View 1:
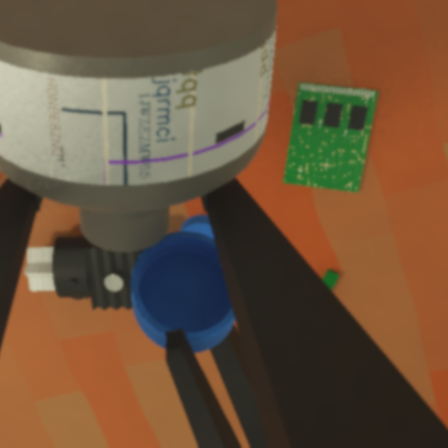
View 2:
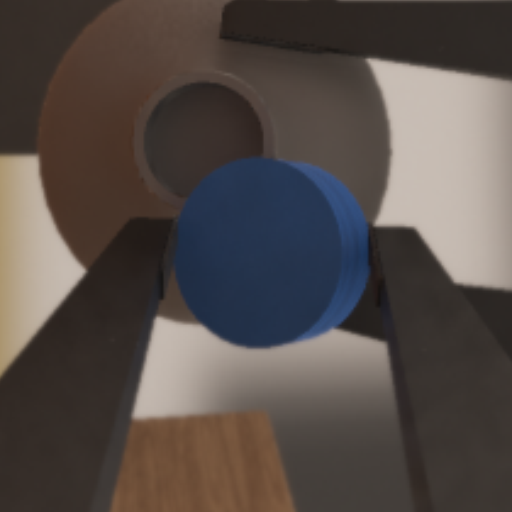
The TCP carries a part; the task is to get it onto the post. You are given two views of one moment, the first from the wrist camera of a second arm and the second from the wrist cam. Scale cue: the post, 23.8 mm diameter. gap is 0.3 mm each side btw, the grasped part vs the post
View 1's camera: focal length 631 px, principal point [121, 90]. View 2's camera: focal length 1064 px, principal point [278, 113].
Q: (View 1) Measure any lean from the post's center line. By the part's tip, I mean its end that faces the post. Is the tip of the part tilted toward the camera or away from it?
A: toward
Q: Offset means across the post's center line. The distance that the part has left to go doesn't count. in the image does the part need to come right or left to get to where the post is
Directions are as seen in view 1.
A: left
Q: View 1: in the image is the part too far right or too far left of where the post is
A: too far right
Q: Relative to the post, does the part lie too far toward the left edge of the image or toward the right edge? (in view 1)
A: It lies too far toward the right edge.
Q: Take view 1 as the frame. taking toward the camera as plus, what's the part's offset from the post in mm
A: +14.9 mm
